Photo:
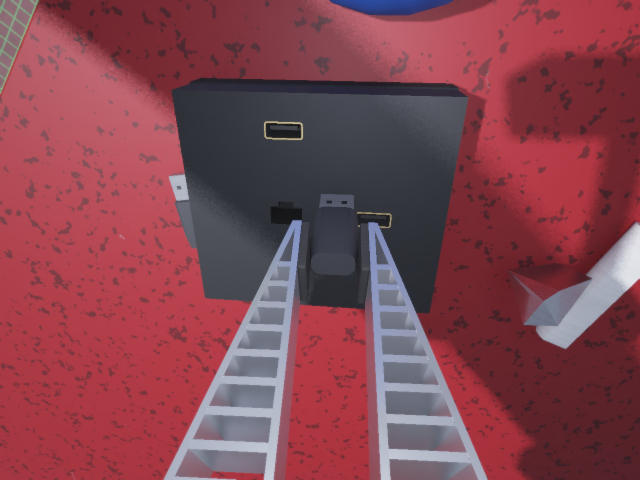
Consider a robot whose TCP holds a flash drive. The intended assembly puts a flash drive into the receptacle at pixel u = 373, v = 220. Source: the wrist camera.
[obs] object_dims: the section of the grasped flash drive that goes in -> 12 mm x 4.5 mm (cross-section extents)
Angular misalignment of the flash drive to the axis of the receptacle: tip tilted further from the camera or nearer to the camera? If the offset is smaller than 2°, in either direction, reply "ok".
nearer
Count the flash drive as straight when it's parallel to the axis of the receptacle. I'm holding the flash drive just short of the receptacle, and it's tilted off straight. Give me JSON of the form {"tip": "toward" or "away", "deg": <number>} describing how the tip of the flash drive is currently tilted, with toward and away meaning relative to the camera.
{"tip": "toward", "deg": 9}
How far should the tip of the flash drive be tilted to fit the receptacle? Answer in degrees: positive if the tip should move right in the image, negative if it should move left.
+2°
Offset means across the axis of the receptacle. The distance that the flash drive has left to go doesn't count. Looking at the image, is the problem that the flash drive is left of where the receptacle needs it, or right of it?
It's left of it.
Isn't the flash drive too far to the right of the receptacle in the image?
No
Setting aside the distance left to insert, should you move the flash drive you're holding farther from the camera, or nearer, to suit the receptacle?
Farther
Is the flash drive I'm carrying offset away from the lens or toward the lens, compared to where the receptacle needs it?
It's offset toward the lens.
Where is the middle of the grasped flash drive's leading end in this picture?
(337, 199)
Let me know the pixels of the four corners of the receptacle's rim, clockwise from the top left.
(357, 213), (390, 214), (389, 226), (356, 225)
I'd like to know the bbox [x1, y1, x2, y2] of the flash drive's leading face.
[320, 193, 353, 205]
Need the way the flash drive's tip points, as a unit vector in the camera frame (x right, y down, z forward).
[0.07, -0.61, 0.79]
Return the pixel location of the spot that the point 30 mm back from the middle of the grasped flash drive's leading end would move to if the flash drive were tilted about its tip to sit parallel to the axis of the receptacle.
(331, 238)
